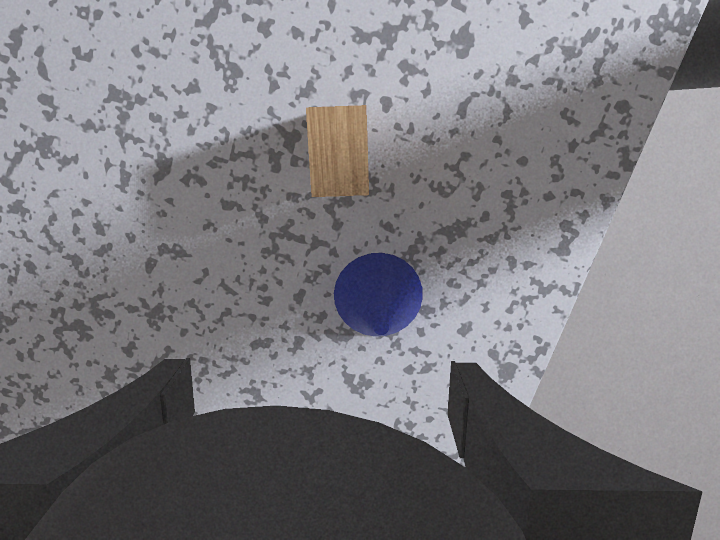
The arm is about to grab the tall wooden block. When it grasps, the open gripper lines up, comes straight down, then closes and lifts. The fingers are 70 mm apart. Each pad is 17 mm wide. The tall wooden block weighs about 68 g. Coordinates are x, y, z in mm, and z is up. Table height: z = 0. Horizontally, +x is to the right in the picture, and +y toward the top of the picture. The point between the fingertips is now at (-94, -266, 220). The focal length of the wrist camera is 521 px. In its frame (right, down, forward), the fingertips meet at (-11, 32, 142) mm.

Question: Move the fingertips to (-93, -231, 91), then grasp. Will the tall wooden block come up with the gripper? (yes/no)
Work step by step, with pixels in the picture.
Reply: Open fingertips: (267, 188) and (410, 189)
Their height above the table: 91 mm
Way in: clear.
The fingers overlap it by 25 mm from their tips.
Width at the pads: 25 mm
Once gripped, the pads press on it head-on.
Weight: about 68 g
Center of mass: (342, 144), 17 mm horizontally from the middle of where it's gripped
The pads can hold that.
Answer: yes

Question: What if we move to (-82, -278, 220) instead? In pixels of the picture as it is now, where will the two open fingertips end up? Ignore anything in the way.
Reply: (238, 422) and (488, 424)

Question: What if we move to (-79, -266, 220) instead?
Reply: (246, 385) and (502, 388)
